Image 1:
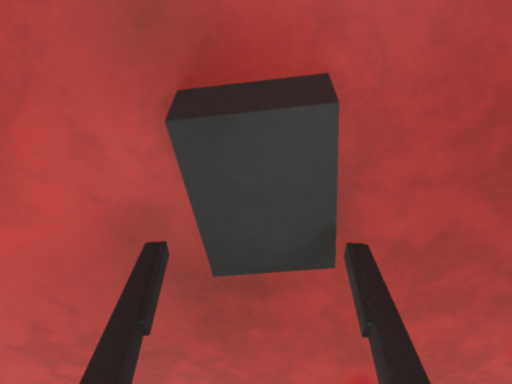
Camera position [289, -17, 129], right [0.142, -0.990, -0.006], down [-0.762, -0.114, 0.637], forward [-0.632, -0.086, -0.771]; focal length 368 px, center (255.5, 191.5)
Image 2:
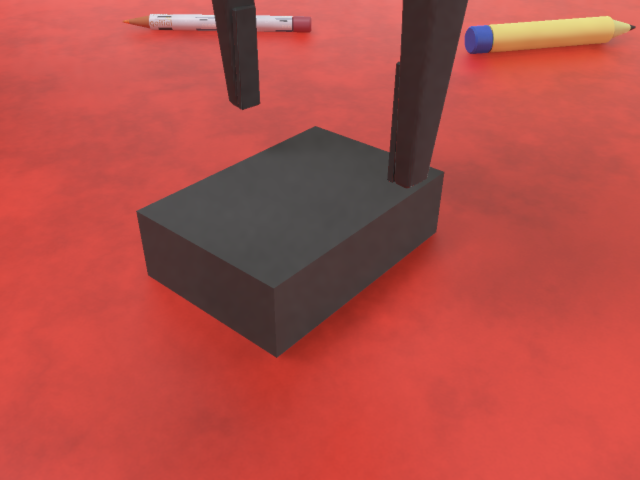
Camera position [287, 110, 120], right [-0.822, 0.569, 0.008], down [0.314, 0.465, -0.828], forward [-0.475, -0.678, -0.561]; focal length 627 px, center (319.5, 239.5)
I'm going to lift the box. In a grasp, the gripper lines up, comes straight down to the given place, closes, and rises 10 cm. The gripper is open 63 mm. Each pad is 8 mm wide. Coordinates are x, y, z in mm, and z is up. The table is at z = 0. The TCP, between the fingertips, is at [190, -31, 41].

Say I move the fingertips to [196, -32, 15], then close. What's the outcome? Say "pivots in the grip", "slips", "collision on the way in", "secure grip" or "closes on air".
secure grip

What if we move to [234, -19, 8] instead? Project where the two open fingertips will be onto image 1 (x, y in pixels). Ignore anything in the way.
[150, 89] and [331, 90]

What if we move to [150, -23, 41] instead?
[150, 309] and [298, 310]

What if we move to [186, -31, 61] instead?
[156, 302] and [352, 304]

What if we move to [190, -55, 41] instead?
[234, 254] and [408, 255]

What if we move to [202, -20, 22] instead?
[148, 187] and [316, 189]
